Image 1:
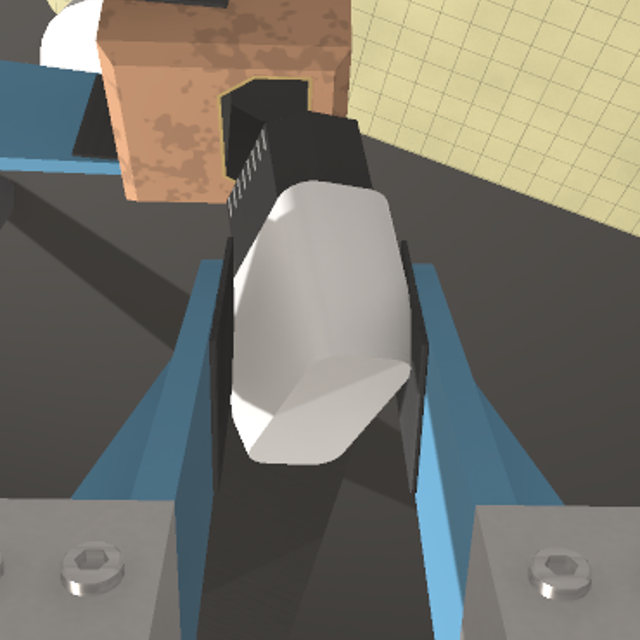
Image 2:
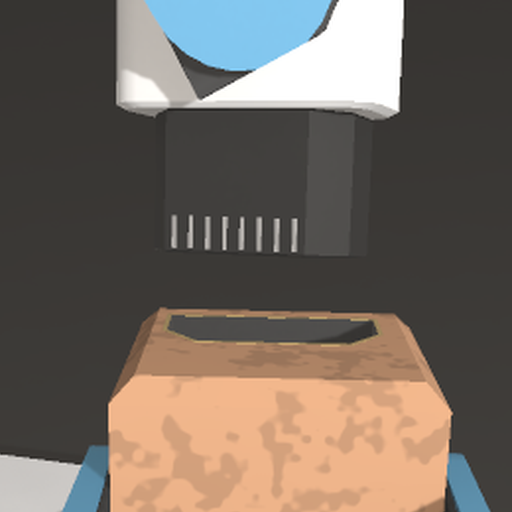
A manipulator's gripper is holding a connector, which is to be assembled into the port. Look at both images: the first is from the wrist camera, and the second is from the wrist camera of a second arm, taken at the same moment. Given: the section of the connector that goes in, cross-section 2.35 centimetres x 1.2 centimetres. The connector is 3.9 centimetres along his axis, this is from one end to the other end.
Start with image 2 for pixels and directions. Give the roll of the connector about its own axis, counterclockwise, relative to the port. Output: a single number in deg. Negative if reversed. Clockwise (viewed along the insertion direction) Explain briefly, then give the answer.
Across its tip, its midline runs from [158, 250] to [351, 258]
Matched to the port, that would run from [149, 250] to [355, 257]
So it's rolled about 21° clockwise
Answer: -21

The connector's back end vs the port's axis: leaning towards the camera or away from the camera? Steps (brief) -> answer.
If it were straight, the connector would be seen about 80° from end-on
It's seen about 89° from end-on
Its back end leans 89 - 80 = 9° away from the camera, so its tip points towards the camera
Answer: Away

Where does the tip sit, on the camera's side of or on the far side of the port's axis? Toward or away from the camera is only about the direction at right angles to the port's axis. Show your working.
Image 2: tip at [252, 254], port at [272, 329]
Image 1: tip at [284, 168], port at [265, 139]
Let g be the gap along the axis, d the offset away from image 2's camera, and s the offset to the right in image 2
s ≈ -2.5 mm
In image 2 it looks 8.5 mm out along the axis: 0.97 g + 0.23 d = 8.5
In image 1 it looks 3.0 mm across the axis (right is positive): 1.0 d + 0.04 s = 3.0
Solving: g = 8.0 mm, d = 3.1 mm
Answer: Far side

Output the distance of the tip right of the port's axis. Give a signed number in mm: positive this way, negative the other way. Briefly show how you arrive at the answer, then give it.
Tip at [252, 254], port at [272, 329]
Gap along the axis ≈ 8.0 mm
Pushed straight in, it lands at [251, 323]
Its miss has a component of 21.8 px left
Scale that way ≈ 8.71 px/mm
Offset = 21.8 / 8.71 = 2.5 mm
Answer: -2.5
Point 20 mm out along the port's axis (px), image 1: [260, 246]
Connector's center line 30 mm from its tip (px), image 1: [315, 348]
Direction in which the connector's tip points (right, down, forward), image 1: [-0.15, -0.83, 0.54]
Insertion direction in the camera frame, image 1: [0.00, -0.83, 0.56]
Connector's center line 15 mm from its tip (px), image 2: [256, 117]
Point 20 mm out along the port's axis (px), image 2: [277, 147]
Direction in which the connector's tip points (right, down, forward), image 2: [-0.03, 0.98, 0.20]
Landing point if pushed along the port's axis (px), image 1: [286, 127]

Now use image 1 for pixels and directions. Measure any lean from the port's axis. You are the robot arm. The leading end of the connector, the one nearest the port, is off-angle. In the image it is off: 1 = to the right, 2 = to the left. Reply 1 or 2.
2
